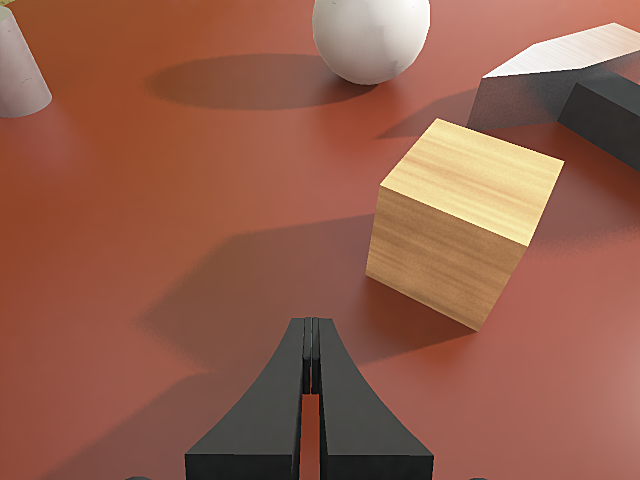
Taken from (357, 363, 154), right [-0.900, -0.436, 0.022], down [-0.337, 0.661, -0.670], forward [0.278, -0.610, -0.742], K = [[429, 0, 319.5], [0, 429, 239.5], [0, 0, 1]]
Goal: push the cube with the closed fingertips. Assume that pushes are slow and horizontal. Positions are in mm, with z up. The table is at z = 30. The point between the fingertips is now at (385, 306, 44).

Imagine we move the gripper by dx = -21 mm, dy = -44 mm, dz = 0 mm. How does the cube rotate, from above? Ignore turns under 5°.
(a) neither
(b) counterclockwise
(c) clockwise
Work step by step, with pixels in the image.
The push goes from (311, 332) to (425, 254).
In the image, it goes mostly right.
The center of mass is at (457, 222). Projected to the push's height, it's at (451, 237).
The push's line passes through the center of mass.
Pushing right, through the center of mass, slides it with almost no turn.
Answer: a

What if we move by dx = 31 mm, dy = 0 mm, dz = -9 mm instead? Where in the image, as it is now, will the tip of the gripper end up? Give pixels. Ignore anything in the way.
(225, 308)

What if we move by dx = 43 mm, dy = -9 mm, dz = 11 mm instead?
(202, 237)

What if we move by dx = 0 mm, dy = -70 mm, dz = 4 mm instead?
(394, 181)

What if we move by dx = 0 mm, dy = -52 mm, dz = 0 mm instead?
(376, 219)

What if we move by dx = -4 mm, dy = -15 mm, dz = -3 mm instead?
(342, 304)
